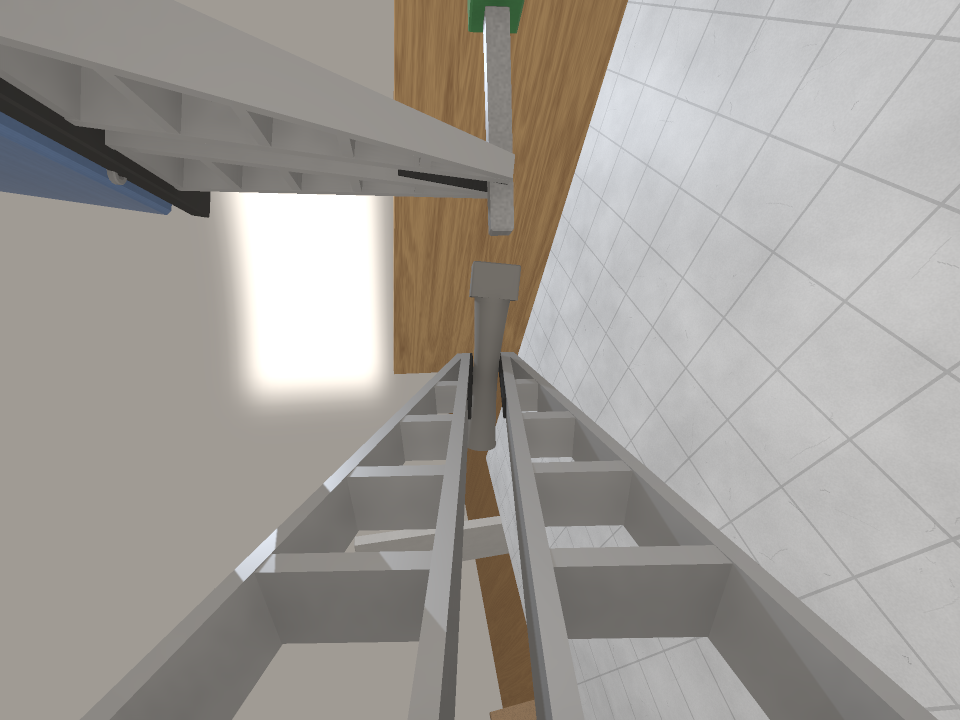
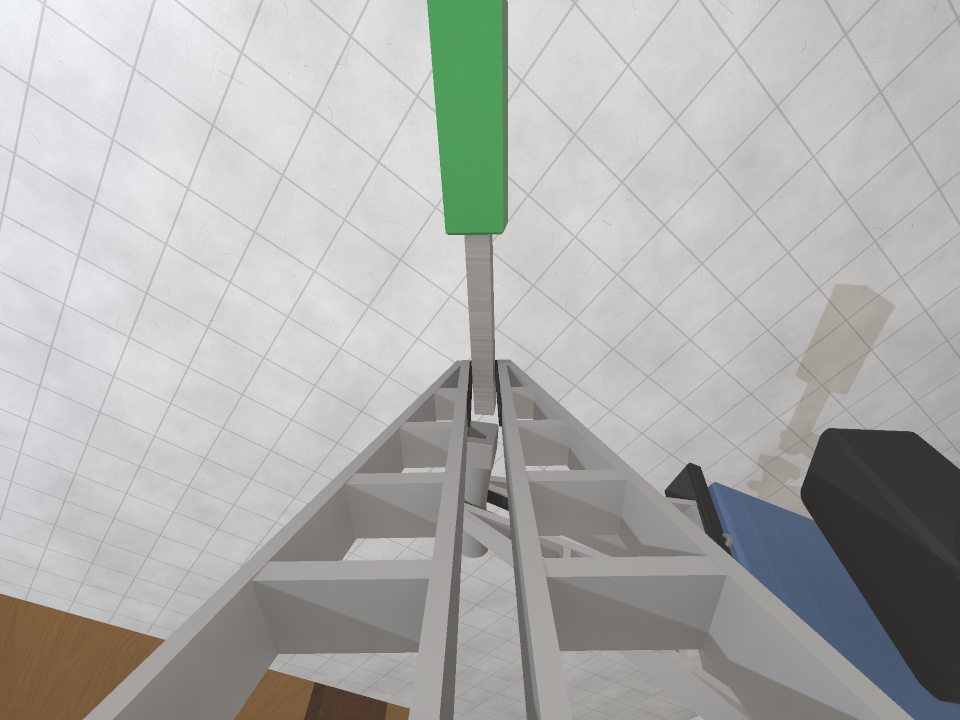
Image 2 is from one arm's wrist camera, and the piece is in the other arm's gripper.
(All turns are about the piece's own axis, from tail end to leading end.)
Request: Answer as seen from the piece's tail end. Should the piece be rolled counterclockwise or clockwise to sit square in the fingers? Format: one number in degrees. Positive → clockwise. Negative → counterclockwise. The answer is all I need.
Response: -4
